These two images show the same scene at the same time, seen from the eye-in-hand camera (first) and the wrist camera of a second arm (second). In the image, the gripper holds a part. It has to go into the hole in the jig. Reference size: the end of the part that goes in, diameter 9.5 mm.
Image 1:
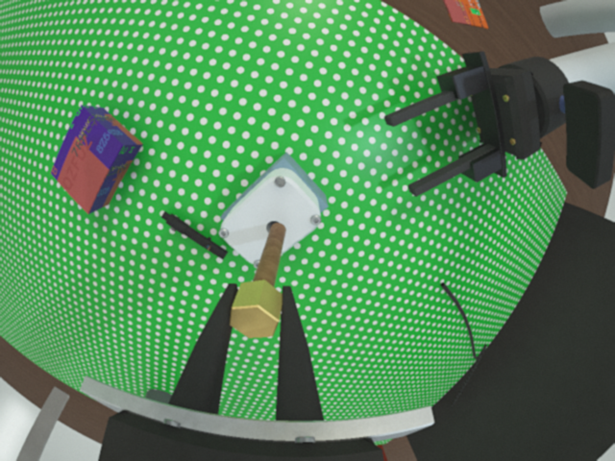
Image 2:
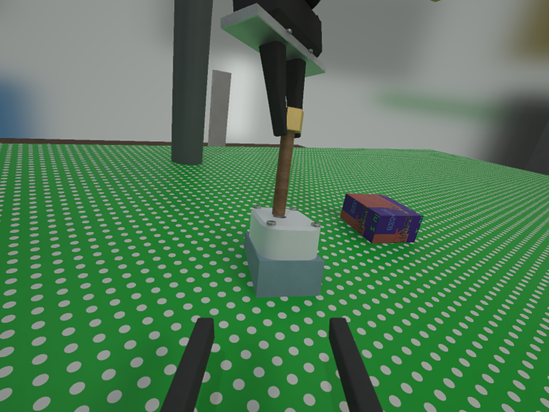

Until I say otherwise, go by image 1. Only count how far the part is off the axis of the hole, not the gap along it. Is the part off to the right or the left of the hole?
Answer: It's off to the right.

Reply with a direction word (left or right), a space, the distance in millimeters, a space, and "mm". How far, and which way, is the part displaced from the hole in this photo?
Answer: right 2.6 mm

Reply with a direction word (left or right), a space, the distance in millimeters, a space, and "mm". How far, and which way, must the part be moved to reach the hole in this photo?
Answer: left 2.6 mm

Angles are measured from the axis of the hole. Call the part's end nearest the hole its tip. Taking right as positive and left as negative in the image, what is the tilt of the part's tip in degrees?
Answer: 2°

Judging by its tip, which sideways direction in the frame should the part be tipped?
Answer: Left

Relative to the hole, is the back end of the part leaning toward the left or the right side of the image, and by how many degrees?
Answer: Toward the left side, 2 degrees
